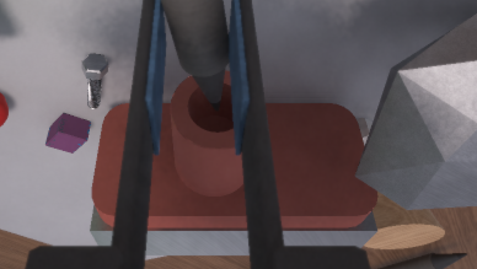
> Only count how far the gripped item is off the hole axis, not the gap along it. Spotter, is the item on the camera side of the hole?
Yes
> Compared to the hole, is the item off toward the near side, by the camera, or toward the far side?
Toward the near side, 2.5 mm.
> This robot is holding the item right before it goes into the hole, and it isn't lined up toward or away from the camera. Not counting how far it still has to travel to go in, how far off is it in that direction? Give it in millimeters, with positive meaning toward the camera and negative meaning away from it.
+2.5 mm
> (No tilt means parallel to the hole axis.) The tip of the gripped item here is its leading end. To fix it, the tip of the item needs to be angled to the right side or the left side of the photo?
It needs to be angled to the left side.
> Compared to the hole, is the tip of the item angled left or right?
Right.
